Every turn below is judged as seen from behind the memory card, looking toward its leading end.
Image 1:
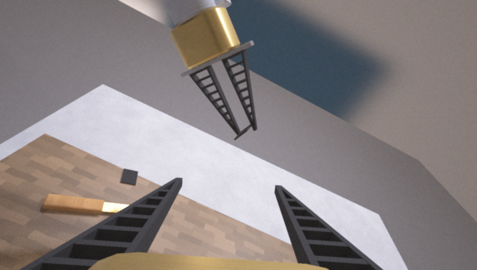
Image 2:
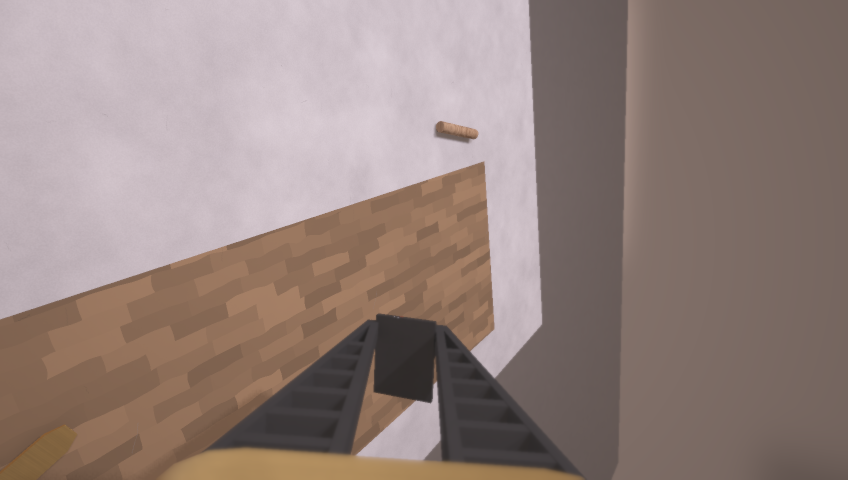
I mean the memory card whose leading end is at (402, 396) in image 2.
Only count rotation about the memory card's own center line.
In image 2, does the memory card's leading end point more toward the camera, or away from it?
Away
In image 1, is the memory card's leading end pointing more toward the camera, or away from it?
Toward
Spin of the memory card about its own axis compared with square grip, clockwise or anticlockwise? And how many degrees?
Clockwise, 18°
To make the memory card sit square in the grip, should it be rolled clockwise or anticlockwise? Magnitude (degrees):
Anticlockwise, 18°
